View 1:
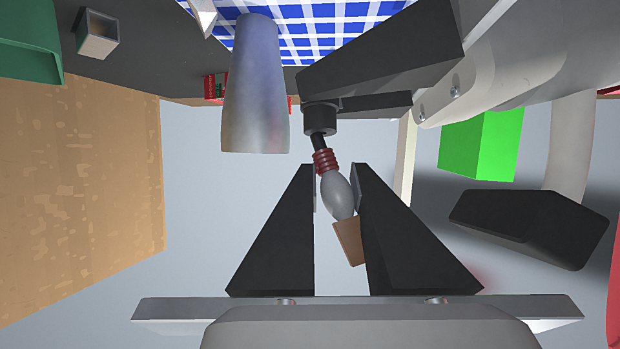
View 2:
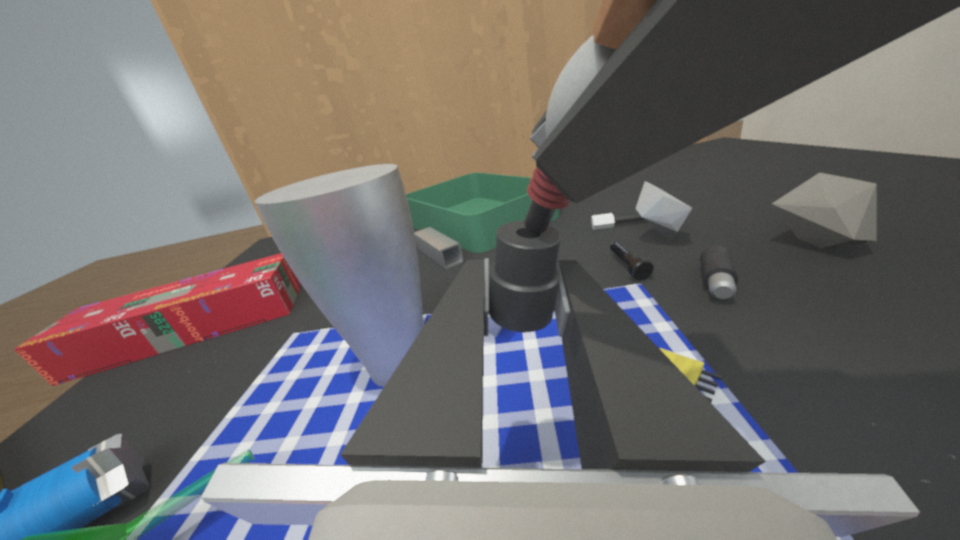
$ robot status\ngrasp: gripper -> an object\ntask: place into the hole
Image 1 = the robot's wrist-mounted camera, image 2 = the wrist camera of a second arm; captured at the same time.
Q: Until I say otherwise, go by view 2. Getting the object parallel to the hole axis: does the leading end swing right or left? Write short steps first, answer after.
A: Leading end at (535, 225)
30 mm back along its center line: (579, 121)
If it were straight, that would be at (549, 106)
The difference has a component of 30.7 px right
At about 4.59 px/mm, that's 30.7 / 4.59 = 6.7 mm
Its tail end leans asin(6.7 / 30) = 13° that way, so its leading end points left
Answer: right
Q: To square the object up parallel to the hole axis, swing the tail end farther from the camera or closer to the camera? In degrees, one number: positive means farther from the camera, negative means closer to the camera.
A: 16
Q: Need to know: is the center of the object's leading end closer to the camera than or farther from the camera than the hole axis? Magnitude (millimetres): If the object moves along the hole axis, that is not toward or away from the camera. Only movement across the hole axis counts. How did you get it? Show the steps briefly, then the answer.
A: View 2: leading end at (535, 225), hole at (528, 232)
View 1: leading end at (315, 134), hole at (320, 133)
Let g be the gap along the axis, d the offset away from view 2's camera, and s the offset to the right in view 2
s ≈ 1.6 mm
In view 2 it looks 2.2 mm out along the axis: 0.91 g + 0.42 d = 2.2
In view 1 it looks -2.3 mm across the axis (right is positive): -0.99 d + 0.11 s = -2.3
Solving: g = 1.3 mm, d = 2.5 mm
Answer: 2.5 mm farther
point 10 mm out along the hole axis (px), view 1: (320, 151)
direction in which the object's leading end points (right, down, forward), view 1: [-0.30, -0.91, 0.28]
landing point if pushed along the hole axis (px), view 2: (534, 229)
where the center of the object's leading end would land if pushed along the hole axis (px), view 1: (315, 132)
